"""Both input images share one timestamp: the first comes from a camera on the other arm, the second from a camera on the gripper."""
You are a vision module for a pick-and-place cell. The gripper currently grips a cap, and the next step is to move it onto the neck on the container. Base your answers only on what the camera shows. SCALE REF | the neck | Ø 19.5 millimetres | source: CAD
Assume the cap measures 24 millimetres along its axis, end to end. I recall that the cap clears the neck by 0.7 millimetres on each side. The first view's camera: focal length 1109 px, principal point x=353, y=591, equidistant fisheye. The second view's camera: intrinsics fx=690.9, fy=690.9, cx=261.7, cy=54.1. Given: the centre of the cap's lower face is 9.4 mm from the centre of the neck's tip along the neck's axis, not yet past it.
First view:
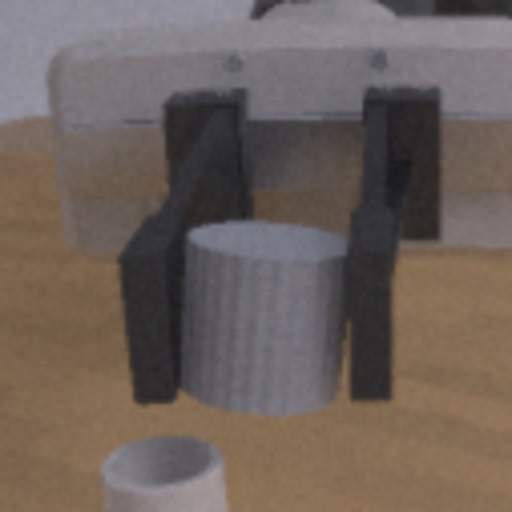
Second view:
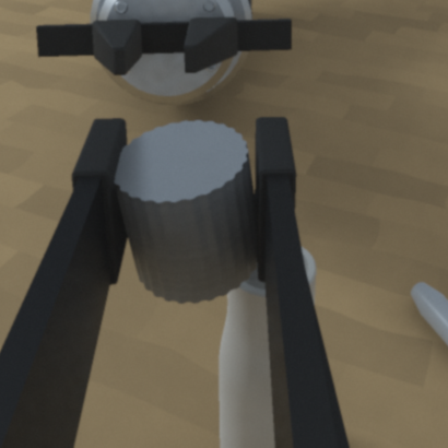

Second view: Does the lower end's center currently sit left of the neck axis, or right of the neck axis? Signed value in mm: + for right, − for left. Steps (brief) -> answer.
Lower end at x=199, y=254, neck at x=271, y=264
Gap along the axis ≈ 9.4 mm
Pushed straight on, it lands at x=200, y=291
Its miss has a component of 71.6 px left
Scale that way ≈ 4.69 px/mm
Offset = 71.6 / 4.69 = 15.3 mm
Final answer: -15.3
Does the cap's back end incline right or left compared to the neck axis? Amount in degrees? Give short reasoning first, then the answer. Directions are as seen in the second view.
Lower end at x=199, y=254
20 mm back along its center line: x=183, y=175
If it were straight, that would be at x=196, y=169
The difference has a component of 12.8 px left
At about 5.28 px/mm, that's 12.8 / 5.28 = 2.4 mm
Its back end leans asin(2.4 / 20) = 7° that way, so its lower end points right
Final answer: left, 7 degrees
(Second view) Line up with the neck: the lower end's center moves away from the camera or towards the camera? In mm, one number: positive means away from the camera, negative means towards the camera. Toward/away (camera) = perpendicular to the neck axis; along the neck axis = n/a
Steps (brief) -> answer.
The second view: lower end at x=199, y=254, neck at x=271, y=264
The first view: lower end at x=259, y=385, neck at x=161, y=461
Let g be the gap along the axis, d the offset away from the second view's camera, and s the offset to the right in the second view
s ≈ -15.3 mm
In the second view it looks 1.6 mm out along the axis: 0.77 g + 0.64 d + 0.04 s = 1.6
In the first view it looks 10.2 mm out along the axis: 0.89 g - 0.44 d + 0.11 s = 10.2
Solving: g = 9.4 mm, d = -7.9 mm
Final answer: 7.9
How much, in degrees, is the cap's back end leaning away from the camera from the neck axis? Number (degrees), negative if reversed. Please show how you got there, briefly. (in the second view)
Lower end at x=199, y=254
20 mm back along its center line: x=183, y=175
If it were straight, that would be at x=196, y=169
The difference has a component of 4.3 px towards the camera
At about 2.88 px/mm, that's 4.3 / 2.88 = 1.5 mm
Its back end leans asin(1.5 / 20) = 4° that way, so its lower end points away from the camera
Final answer: -4
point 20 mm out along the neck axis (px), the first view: x=148, y=344
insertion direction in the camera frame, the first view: [0.02, 0.82, 0.57]
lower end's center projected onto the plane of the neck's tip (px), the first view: x=262, y=438
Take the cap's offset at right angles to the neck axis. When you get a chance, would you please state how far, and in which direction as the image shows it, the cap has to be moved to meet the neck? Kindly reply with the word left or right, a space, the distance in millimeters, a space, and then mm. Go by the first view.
left 16.4 mm
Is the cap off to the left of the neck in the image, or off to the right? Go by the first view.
It's off to the right.
